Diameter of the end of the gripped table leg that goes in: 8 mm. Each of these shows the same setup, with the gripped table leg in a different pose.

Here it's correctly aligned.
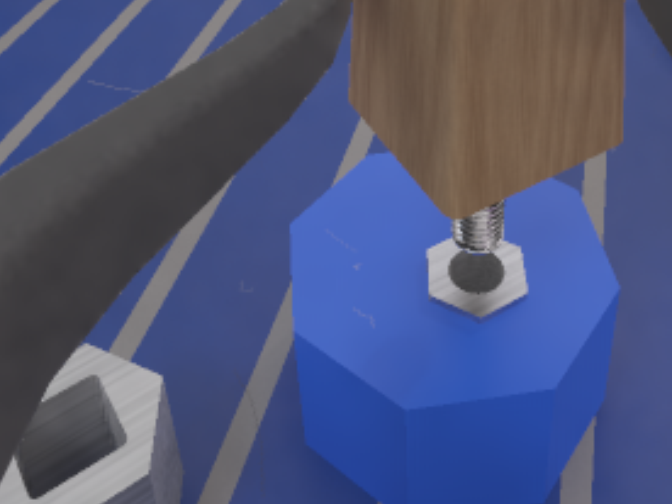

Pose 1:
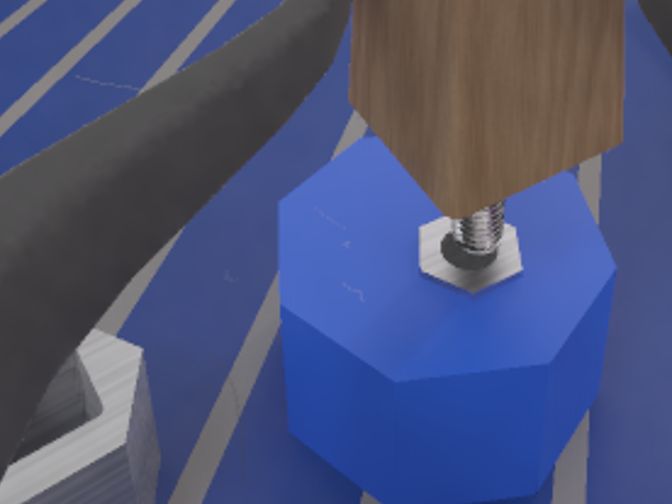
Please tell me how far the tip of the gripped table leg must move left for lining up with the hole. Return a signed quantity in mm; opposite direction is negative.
1
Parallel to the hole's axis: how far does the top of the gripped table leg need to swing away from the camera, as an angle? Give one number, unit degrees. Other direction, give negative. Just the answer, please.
3
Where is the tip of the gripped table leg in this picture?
[477, 235]
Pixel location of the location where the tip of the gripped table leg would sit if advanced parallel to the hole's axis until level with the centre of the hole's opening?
[477, 243]

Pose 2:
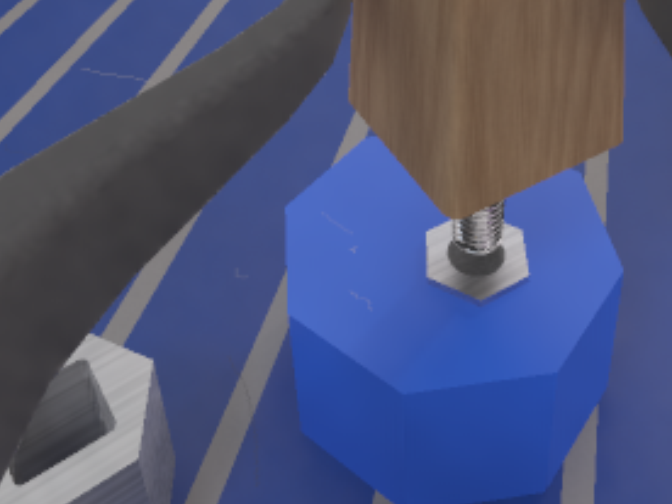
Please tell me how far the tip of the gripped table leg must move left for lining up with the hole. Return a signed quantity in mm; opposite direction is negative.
0
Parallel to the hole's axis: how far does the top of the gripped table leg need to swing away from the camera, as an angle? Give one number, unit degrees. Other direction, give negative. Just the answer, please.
0
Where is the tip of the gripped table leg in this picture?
[477, 235]
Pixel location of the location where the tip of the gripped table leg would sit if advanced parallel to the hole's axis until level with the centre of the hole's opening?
[477, 246]

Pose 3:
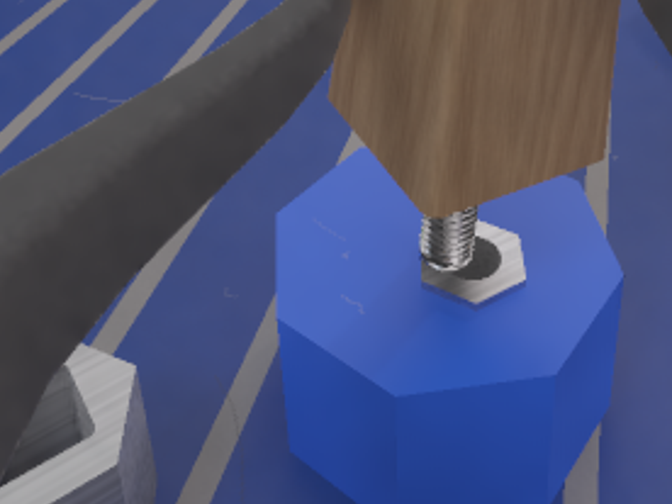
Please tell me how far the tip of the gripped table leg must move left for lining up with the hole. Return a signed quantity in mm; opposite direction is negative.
-4
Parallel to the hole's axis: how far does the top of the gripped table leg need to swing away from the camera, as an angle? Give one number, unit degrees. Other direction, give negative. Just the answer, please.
0
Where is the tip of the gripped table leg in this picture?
[445, 252]
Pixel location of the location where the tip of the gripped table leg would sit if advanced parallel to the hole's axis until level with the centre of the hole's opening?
[445, 255]
